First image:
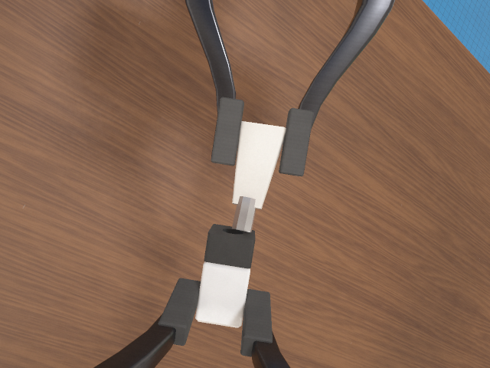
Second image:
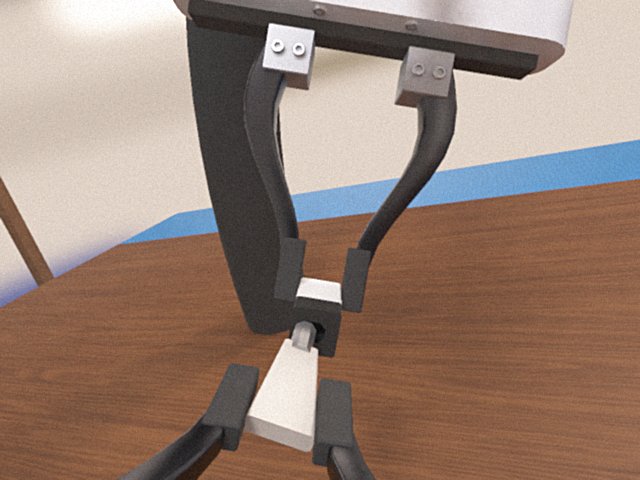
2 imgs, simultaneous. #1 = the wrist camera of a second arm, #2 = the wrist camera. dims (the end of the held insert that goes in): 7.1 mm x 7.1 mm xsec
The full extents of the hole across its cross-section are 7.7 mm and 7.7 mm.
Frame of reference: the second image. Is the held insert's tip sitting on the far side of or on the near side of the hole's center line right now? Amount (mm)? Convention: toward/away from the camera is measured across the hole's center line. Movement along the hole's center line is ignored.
near side, 1.1 mm

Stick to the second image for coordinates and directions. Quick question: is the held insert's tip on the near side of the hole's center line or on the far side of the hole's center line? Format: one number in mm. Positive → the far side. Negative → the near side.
-1.1

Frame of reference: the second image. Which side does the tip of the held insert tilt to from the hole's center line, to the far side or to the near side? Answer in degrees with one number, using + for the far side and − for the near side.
-13

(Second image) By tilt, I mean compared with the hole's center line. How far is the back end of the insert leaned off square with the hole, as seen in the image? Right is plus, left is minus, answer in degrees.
-3°

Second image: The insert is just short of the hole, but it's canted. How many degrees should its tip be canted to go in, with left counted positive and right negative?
+3°

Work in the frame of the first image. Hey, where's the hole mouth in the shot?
x=232, y=231

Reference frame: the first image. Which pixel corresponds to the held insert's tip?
x=241, y=230

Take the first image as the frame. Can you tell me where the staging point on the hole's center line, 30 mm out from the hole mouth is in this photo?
x=245, y=152

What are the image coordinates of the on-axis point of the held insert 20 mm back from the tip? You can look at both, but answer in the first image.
x=252, y=179

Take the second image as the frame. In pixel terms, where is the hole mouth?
x=314, y=332

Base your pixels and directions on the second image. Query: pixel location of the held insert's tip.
x=305, y=329

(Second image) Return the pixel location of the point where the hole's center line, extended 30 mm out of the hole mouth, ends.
x=308, y=381

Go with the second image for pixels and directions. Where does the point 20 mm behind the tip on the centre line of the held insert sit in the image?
x=294, y=371

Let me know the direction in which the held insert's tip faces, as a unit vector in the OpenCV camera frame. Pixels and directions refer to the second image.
[0.13, -0.43, 0.89]

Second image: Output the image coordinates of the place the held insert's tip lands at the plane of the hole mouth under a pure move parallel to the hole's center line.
x=305, y=328

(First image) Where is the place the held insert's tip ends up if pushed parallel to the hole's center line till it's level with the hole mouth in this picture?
x=241, y=233
